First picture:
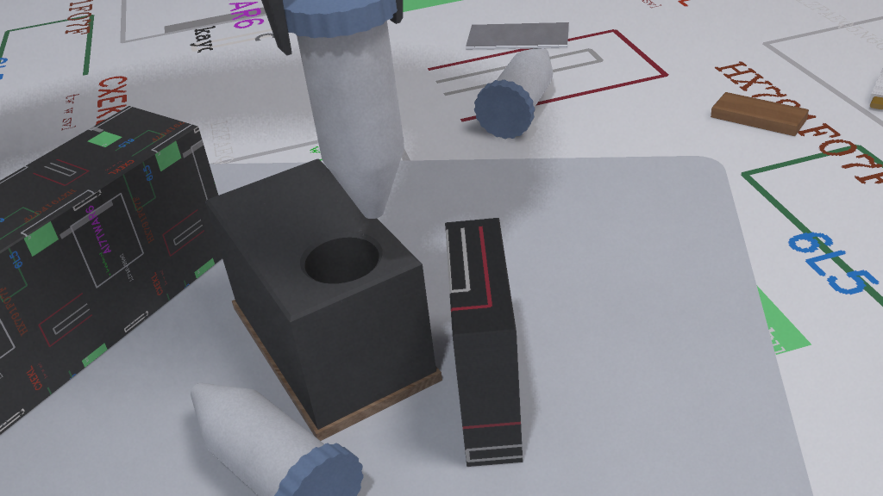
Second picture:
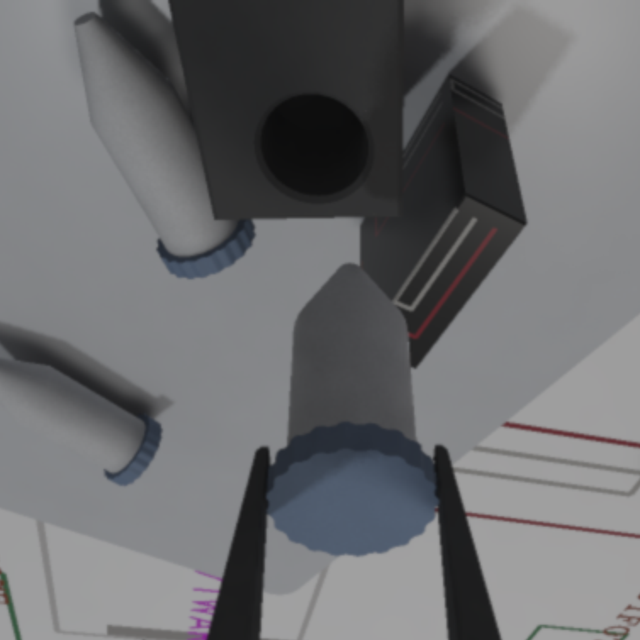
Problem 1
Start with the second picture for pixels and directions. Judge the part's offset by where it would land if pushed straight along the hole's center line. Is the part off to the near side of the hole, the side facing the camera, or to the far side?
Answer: far

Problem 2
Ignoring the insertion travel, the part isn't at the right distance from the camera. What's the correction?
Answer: Bring it closer to the camera.

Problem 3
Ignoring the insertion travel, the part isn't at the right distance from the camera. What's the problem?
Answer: It's too far from the camera.

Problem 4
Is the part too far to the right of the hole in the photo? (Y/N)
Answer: Y

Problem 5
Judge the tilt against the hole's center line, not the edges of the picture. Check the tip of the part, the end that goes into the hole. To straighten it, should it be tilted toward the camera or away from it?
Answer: Toward the camera
